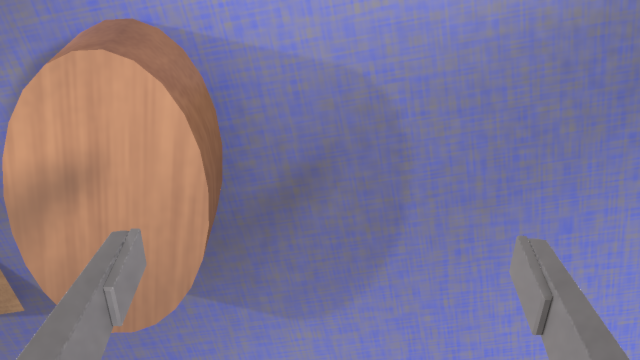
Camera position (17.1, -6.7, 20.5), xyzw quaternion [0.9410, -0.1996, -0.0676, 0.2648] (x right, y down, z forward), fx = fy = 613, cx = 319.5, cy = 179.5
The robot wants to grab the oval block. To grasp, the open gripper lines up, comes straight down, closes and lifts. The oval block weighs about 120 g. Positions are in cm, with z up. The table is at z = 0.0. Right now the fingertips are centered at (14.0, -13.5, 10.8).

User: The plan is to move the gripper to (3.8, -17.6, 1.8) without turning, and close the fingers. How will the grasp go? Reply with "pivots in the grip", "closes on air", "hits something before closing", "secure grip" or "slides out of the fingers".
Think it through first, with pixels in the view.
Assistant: Open fingertips: (42, 261) and (227, 264)
Their height above the table: 1.8 cm
Way in: clear.
The fingers overlap it by 1.3 cm from their tips.
Width at the pads: 6.0 cm
Once gripped, the pads press on it about 20° from head-on.
Weight: about 120 g
Center of mass: (120, 188), 3.3 cm horizontally from the middle of where it's gripped
The pads can hold that.
Answer: secure grip

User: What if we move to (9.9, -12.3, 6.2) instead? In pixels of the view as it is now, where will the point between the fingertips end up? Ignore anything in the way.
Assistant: (171, 157)

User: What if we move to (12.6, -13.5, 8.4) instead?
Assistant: (277, 203)

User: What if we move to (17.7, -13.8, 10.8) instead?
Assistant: (518, 194)
